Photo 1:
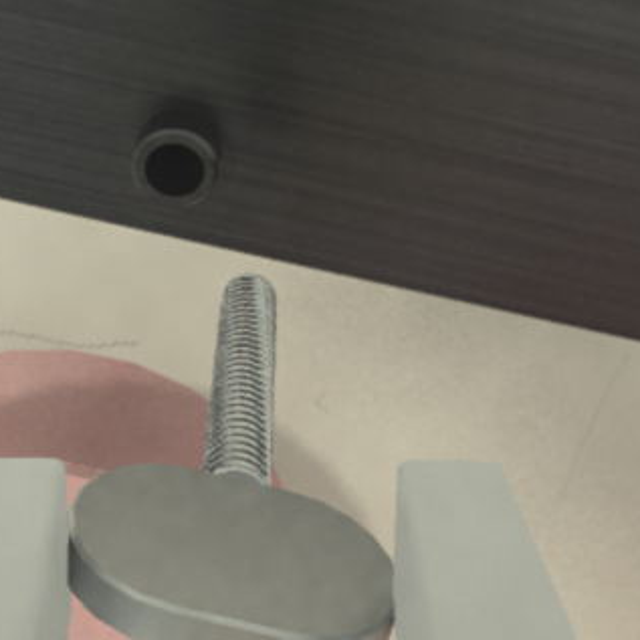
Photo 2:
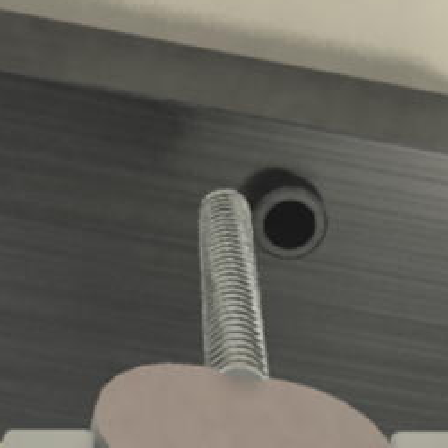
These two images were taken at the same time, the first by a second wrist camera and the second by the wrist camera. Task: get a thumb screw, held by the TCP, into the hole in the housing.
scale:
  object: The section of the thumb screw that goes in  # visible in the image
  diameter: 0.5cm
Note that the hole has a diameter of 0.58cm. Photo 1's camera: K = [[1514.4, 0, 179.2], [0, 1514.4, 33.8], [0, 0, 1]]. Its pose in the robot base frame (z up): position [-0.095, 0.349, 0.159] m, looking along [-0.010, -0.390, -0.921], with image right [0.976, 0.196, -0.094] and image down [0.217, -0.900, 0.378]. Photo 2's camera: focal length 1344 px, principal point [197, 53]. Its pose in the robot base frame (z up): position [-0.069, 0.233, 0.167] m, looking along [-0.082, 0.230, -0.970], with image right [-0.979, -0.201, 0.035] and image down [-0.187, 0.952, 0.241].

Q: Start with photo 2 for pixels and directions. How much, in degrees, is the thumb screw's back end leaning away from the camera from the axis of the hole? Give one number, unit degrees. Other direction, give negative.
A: 6
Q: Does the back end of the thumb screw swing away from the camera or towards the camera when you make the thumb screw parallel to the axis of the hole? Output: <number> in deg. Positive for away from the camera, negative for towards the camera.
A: -6
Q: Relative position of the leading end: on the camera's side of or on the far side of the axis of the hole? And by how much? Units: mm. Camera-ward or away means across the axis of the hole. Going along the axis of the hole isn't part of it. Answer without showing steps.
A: camera's side, 7.7 mm
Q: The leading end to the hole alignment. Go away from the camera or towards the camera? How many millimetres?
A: away, 7.7 mm
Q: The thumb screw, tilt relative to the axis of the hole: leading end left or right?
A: right
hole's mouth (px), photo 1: [174, 170]
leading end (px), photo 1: [249, 297]
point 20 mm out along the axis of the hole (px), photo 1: [150, 282]
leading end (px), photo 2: [224, 210]
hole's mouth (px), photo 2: [289, 224]
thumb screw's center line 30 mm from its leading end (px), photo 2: [237, 386]
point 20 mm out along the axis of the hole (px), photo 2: [311, 303]
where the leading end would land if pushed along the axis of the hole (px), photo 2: [218, 170]
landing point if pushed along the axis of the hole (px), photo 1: [255, 231]
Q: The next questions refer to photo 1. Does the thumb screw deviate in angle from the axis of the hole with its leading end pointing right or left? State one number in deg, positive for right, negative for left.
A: 0
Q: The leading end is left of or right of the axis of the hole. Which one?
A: right
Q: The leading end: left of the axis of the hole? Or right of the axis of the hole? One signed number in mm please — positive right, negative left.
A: 8.5
